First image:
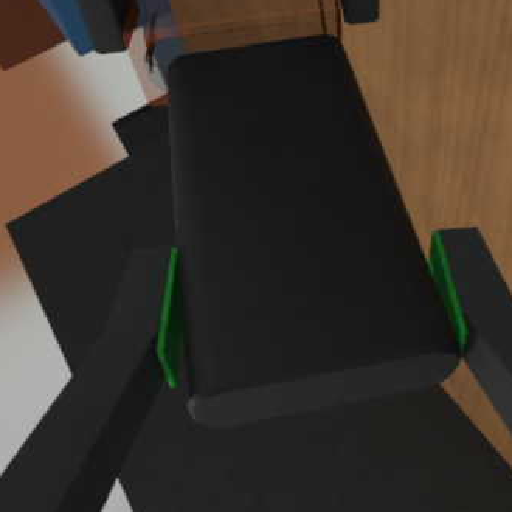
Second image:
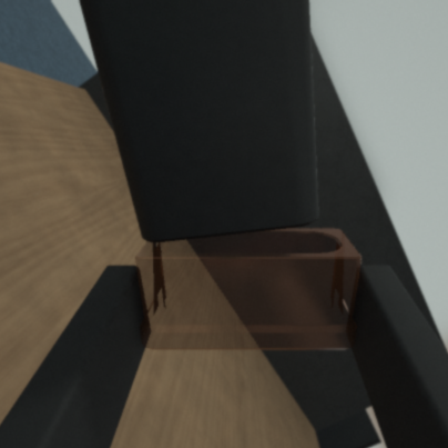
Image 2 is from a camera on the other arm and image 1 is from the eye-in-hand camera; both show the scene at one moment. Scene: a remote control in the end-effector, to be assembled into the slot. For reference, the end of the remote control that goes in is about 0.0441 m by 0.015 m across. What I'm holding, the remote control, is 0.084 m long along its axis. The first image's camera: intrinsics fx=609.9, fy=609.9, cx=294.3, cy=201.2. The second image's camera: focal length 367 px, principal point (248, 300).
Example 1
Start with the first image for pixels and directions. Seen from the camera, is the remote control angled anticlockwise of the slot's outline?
No
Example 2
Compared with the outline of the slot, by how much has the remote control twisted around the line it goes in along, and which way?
Clockwise, 3°.
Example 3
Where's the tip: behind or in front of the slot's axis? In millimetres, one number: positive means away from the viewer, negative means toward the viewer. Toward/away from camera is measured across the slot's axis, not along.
-0.8
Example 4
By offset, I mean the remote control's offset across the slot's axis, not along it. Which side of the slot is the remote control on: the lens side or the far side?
the lens side
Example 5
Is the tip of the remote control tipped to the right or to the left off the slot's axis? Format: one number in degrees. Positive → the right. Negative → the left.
-7
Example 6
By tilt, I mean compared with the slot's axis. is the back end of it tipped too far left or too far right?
right
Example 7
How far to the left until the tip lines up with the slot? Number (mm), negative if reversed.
4.6
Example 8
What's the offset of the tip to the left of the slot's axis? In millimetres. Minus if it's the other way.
-4.6
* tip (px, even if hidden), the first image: (256, 67)
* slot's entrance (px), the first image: (237, 60)
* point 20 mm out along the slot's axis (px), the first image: (236, 113)
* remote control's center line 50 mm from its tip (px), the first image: (291, 223)
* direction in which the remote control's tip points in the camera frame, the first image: [-0.18, -0.75, 0.64]
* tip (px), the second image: (229, 227)
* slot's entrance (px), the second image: (248, 241)
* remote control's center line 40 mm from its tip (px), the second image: (200, 35)
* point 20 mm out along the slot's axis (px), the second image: (248, 157)
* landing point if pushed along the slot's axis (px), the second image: (230, 241)
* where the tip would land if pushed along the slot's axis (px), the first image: (256, 58)
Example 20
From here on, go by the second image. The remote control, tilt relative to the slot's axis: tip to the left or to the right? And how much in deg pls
right, 7°
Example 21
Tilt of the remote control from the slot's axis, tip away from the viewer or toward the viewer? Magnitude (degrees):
toward, 1°
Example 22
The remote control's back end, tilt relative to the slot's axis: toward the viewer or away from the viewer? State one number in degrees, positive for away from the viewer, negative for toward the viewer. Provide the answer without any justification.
1
